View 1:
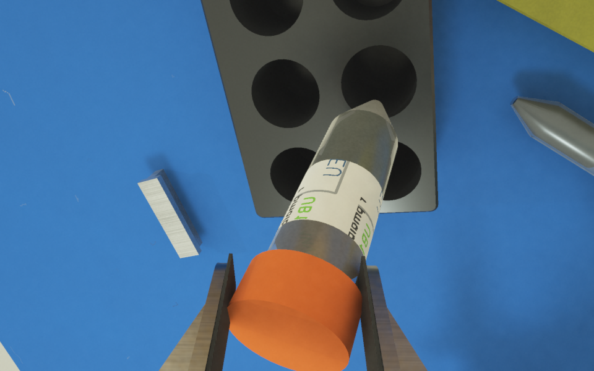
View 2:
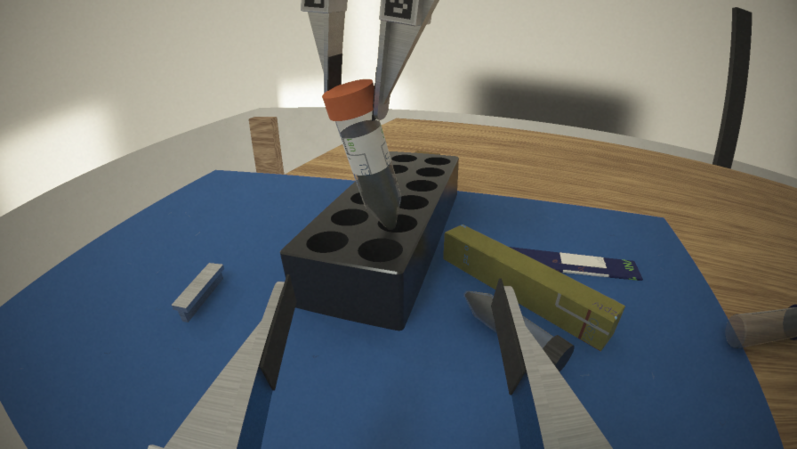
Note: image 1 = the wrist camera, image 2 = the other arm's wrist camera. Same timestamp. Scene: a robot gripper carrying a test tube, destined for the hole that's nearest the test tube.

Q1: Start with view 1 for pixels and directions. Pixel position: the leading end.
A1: (375, 106)
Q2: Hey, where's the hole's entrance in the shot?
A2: (378, 83)
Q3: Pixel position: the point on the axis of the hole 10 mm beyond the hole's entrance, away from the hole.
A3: (376, 92)
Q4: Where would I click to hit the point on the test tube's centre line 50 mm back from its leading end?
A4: (333, 214)
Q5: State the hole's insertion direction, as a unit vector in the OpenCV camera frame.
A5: [0.22, -0.48, 0.85]
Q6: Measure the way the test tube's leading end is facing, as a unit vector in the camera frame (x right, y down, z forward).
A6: [0.33, -0.66, 0.68]
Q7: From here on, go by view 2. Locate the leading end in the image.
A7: (391, 226)
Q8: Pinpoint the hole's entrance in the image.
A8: (397, 222)
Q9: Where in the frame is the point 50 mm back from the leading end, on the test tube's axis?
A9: (367, 150)
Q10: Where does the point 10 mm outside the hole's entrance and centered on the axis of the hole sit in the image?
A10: (397, 207)
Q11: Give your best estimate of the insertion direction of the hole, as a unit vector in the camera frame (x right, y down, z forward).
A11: [0.02, 0.89, 0.46]
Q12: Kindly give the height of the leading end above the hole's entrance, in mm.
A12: 0.9 mm
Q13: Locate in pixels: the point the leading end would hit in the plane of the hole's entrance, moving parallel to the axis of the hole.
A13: (391, 228)
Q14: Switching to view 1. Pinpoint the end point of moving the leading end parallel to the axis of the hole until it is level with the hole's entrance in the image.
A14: (375, 106)
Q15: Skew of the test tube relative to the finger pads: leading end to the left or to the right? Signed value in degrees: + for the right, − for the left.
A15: 18
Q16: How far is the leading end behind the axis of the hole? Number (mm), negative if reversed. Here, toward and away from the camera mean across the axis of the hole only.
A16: 7.3
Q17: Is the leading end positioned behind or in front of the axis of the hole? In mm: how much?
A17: behind, 7.3 mm
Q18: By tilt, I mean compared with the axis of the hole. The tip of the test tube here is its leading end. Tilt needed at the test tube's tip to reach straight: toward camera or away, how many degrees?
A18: Away, 15°
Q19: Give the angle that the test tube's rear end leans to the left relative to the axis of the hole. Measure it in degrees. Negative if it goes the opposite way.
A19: 6
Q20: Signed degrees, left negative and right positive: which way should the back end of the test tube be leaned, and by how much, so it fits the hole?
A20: +6°
